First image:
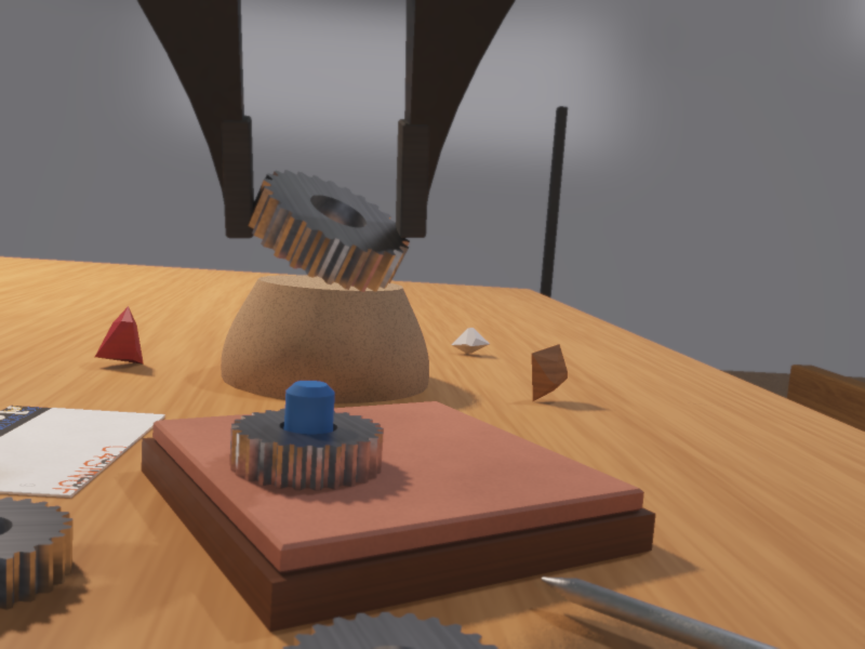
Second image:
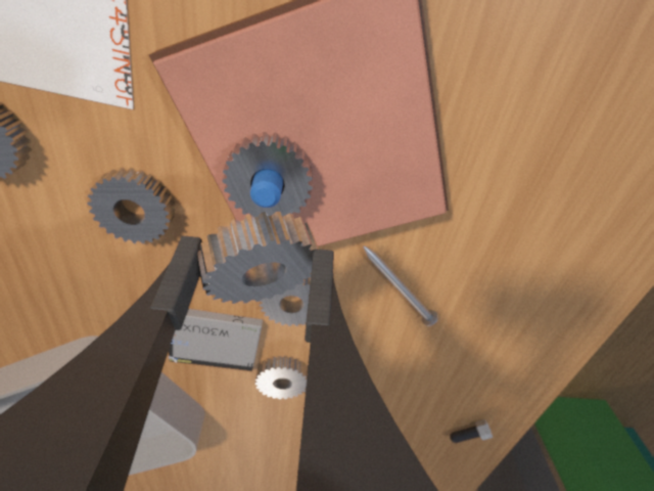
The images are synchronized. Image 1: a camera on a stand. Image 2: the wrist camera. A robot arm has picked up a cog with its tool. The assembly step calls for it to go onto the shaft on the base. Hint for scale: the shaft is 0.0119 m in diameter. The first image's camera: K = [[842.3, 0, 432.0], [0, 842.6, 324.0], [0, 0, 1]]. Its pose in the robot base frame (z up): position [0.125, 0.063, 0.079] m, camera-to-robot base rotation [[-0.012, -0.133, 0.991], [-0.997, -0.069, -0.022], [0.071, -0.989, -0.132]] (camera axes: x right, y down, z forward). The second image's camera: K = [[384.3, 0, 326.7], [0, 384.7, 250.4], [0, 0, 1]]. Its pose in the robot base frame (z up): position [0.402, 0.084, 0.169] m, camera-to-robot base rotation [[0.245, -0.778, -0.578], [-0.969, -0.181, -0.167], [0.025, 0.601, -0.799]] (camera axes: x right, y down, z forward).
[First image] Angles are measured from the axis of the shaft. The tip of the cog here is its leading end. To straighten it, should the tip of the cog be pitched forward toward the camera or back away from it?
The tip should be pitched forward toward the camera.
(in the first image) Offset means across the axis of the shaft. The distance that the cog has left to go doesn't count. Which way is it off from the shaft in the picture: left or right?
Right
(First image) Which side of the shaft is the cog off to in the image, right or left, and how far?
Right, 1 mm
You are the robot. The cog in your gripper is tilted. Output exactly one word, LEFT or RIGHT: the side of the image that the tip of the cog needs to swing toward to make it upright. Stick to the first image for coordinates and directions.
RIGHT
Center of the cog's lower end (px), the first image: (321, 247)
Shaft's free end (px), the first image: (310, 383)
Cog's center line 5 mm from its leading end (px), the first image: (330, 229)
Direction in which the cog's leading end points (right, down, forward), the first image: [-0.45, 0.80, 0.40]
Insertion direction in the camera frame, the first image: [-0.07, 0.99, 0.13]
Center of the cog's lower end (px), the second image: (256, 248)
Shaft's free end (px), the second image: (265, 197)
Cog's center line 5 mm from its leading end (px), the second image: (260, 261)
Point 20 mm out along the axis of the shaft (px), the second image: (259, 225)
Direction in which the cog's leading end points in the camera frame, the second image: [-0.32, -0.82, 0.47]
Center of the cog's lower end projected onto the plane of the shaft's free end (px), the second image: (267, 197)
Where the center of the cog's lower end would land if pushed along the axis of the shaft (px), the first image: (314, 383)
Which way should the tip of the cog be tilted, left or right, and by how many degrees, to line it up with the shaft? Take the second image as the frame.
Right, 23 degrees
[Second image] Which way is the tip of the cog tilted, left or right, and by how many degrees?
Left, 23 degrees
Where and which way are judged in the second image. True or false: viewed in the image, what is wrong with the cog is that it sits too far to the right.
True
